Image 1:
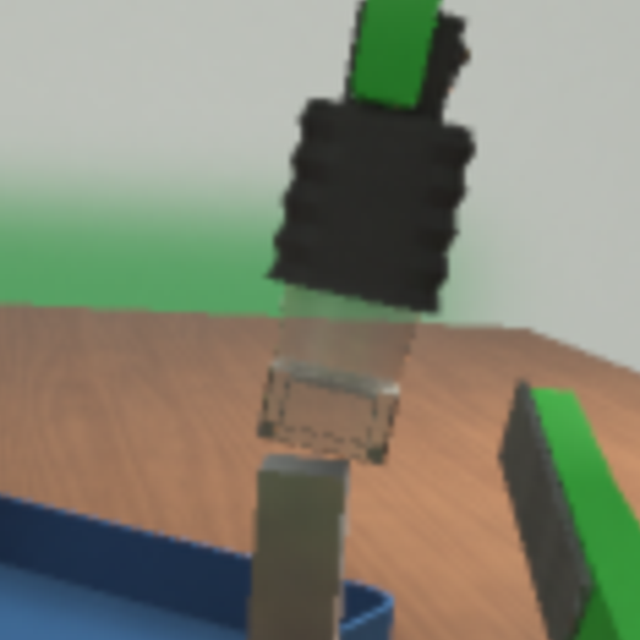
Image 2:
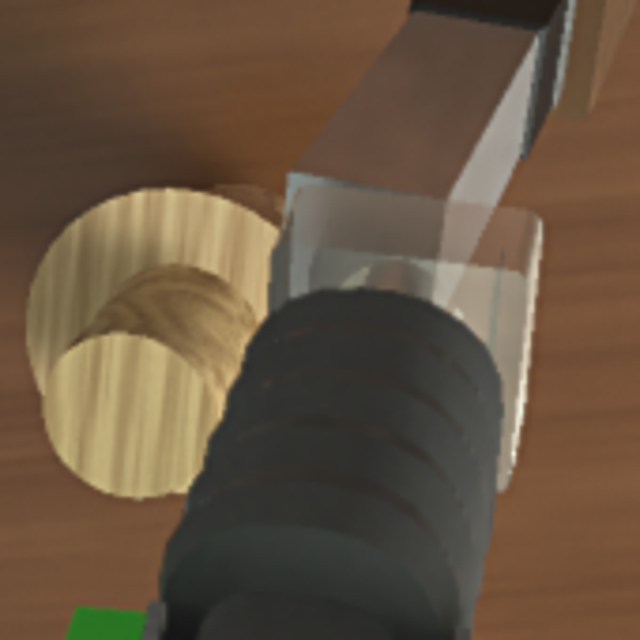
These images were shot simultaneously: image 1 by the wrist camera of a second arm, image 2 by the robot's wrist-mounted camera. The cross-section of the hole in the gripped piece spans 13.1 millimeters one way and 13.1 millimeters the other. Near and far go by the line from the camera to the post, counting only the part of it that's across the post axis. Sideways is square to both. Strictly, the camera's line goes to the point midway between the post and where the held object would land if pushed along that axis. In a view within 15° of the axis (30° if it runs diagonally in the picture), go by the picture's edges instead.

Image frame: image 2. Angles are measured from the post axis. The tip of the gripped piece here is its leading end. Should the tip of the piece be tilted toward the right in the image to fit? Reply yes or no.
yes
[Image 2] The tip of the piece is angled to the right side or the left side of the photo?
It is angled to the left side.
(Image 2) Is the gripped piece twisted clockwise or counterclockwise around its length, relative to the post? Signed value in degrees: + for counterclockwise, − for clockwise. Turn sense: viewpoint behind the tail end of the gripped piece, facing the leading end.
+2
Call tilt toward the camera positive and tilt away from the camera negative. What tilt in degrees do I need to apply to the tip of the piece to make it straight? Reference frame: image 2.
-6°
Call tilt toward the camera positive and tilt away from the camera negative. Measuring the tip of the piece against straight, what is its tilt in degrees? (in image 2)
+6°
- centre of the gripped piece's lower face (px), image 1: (321, 442)
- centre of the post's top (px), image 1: (305, 465)
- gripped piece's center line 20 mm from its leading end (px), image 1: (349, 308)
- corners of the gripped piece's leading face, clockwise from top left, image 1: (264, 420), (383, 447), (384, 467), (254, 437)
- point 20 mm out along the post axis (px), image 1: (314, 326)
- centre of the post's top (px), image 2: (357, 261)
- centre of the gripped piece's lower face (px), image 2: (411, 305)
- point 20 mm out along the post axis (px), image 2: (300, 354)
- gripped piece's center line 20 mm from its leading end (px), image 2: (370, 442)
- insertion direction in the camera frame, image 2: [0.19, -0.37, 0.91]
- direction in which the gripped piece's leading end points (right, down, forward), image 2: [0.15, -0.50, 0.85]
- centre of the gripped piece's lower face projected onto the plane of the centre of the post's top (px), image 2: (416, 294)
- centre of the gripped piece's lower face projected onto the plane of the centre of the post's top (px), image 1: (320, 459)
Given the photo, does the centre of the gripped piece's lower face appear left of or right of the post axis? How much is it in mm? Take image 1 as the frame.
2.1 mm right
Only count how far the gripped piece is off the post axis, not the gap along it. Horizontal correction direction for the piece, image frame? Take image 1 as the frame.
left
